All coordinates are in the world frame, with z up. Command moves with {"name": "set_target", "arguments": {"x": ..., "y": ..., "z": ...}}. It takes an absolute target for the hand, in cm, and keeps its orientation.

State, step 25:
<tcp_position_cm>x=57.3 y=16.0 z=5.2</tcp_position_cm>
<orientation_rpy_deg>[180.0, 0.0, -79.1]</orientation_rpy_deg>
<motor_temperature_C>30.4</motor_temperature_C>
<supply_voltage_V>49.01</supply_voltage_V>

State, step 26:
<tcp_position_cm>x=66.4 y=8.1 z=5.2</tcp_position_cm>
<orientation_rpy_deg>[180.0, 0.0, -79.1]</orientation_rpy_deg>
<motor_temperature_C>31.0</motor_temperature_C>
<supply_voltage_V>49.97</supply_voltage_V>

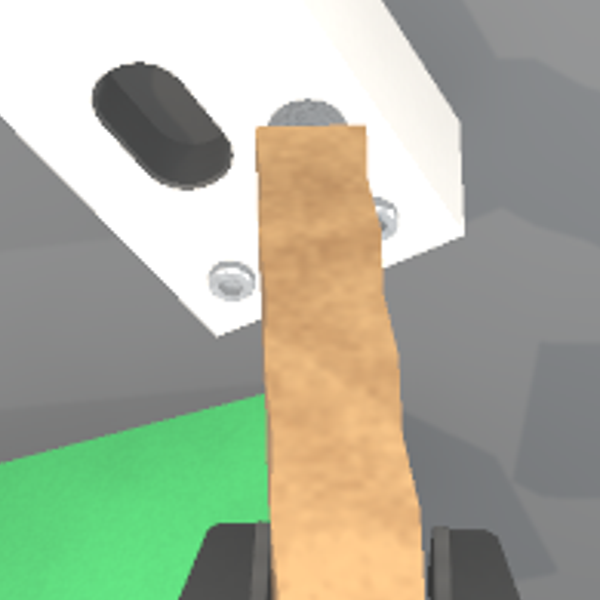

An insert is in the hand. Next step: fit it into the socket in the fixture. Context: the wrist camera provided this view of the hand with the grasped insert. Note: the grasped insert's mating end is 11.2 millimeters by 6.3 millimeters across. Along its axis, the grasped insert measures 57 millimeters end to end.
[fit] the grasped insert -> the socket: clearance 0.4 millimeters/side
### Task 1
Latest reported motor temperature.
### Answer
31.0 C
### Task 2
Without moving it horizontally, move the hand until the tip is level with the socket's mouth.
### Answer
{"name": "set_target", "arguments": {"x": 66.4, "y": 8.1, "z": 5.1}}
